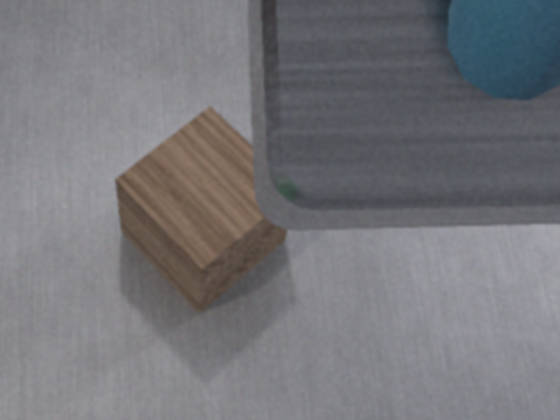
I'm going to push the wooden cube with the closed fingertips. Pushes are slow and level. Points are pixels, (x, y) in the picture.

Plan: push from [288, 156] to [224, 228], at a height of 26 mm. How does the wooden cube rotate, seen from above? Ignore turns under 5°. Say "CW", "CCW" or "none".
CW
